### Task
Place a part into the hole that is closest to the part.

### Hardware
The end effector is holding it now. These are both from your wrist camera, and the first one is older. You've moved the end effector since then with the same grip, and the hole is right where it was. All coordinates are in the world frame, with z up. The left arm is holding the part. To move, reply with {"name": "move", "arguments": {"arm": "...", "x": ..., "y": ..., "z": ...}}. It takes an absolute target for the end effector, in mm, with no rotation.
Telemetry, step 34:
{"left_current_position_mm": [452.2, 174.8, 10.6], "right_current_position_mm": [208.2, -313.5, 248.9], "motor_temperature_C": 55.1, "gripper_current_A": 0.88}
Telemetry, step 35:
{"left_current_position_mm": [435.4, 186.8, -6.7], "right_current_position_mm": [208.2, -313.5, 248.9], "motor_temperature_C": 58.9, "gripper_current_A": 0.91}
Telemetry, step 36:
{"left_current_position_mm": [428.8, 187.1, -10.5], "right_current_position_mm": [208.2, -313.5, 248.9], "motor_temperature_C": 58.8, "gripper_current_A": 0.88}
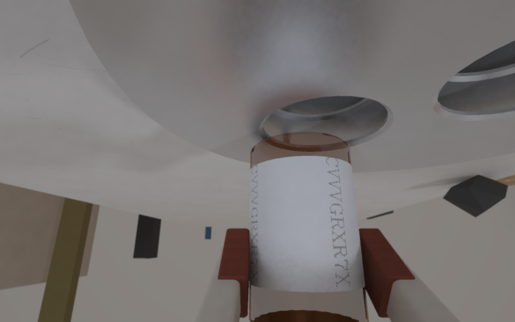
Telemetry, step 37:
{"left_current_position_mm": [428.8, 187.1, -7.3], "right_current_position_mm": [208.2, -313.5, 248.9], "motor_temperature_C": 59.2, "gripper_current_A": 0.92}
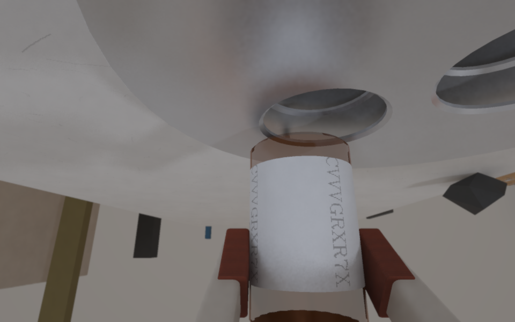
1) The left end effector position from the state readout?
[428.8, 187.1, -7.3]

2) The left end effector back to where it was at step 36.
{"name": "move", "arguments": {"arm": "left", "x": 428.8, "y": 187.1, "z": -10.5}}

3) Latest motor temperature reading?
59.2 C
